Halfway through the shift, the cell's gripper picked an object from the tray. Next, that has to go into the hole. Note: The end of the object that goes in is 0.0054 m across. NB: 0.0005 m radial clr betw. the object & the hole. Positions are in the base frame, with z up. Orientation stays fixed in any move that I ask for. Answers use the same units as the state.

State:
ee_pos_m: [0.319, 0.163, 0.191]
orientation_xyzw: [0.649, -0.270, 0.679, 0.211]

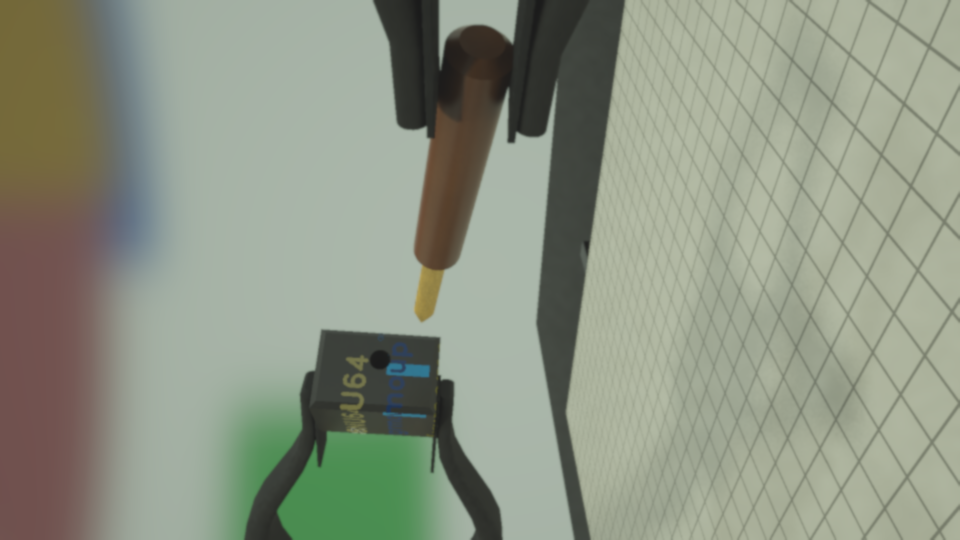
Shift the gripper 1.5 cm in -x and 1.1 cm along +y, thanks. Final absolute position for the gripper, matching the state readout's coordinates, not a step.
[0.304, 0.174, 0.191]
